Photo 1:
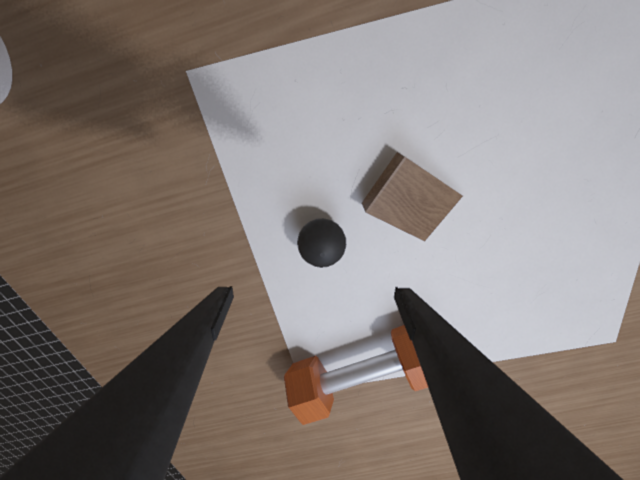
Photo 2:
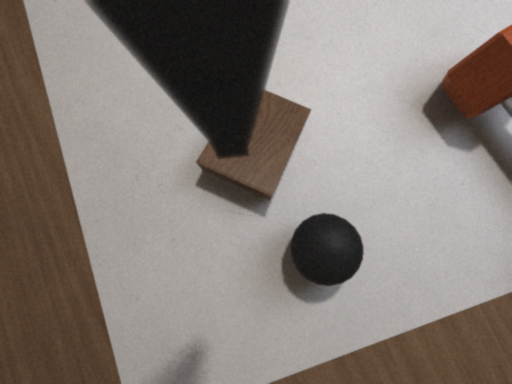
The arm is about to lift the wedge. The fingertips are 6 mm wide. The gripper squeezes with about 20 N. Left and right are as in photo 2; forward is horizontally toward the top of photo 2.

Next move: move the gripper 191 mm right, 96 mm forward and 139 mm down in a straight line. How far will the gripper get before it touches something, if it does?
About 217 mm
